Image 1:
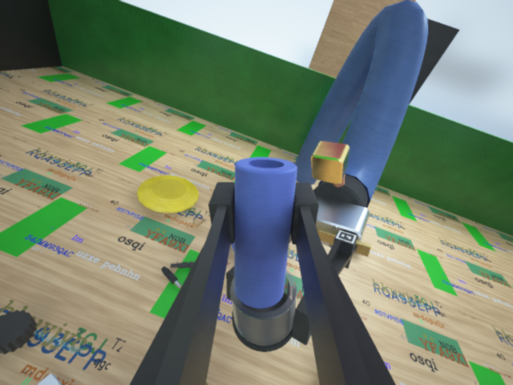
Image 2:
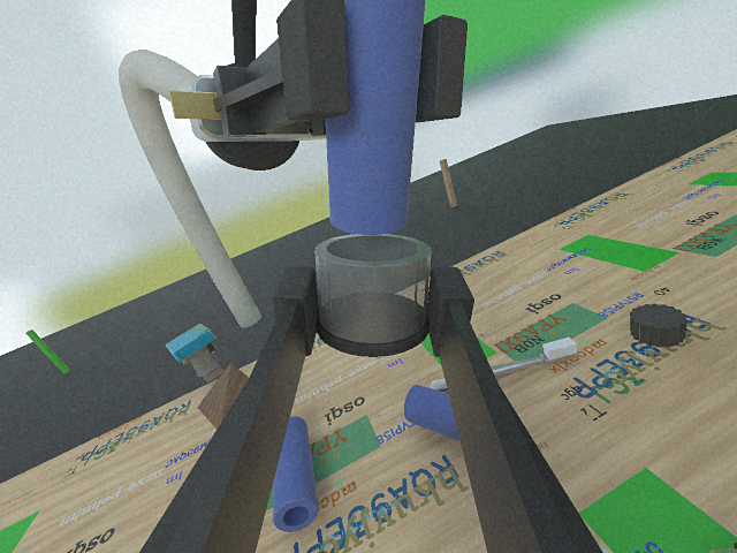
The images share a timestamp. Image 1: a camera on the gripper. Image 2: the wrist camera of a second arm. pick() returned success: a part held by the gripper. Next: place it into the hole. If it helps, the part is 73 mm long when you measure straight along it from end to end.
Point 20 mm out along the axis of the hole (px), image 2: (373, 189)
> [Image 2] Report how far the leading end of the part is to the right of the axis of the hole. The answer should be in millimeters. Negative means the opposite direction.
-2
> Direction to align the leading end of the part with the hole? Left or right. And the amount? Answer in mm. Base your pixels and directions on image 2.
Right, 2 mm
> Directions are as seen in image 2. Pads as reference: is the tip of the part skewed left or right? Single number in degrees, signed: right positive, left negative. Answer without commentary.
3
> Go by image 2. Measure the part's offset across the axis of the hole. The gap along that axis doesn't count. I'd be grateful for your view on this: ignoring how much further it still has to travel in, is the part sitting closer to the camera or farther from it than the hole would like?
farther
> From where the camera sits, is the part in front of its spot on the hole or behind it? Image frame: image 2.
behind
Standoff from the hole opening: 8 mm
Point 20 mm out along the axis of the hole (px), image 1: (262, 263)
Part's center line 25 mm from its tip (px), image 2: (369, 147)
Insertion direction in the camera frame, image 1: [0.04, 0.87, 0.50]
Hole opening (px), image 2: (373, 246)
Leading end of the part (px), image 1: (259, 287)
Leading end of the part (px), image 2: (368, 219)
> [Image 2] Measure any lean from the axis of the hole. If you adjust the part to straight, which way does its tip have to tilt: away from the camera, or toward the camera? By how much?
Toward the camera, 10 degrees
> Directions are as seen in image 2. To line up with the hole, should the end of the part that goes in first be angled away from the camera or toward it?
toward
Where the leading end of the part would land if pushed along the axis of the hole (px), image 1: (259, 296)
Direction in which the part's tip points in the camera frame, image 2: [-0.02, 0.85, 0.52]
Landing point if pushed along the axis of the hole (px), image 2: (368, 241)
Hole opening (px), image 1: (263, 286)
